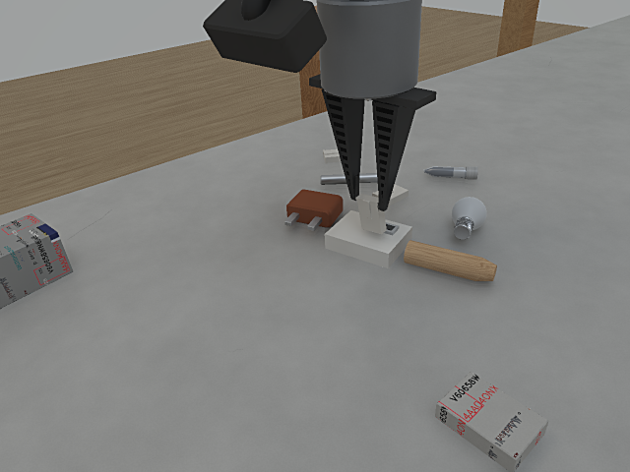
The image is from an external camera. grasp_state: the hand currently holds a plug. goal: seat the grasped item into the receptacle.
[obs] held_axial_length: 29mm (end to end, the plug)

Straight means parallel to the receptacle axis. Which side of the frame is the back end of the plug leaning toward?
Left

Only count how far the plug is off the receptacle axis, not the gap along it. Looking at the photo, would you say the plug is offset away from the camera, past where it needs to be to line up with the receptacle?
No

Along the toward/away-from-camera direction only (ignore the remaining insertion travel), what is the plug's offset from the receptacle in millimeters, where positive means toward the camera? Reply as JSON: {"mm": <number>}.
{"mm": 12.8}

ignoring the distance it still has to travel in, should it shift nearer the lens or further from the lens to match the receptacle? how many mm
further from the lens, 12.8 mm

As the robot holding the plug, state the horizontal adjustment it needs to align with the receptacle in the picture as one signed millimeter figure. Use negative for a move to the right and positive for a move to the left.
-6.3 mm

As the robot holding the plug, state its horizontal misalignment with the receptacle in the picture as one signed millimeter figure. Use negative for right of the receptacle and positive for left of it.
+6.3 mm

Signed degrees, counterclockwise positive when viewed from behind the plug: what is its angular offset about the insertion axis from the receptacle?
-9.8

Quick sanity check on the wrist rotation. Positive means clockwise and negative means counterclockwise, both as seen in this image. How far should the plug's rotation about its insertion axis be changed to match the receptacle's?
-9.8°
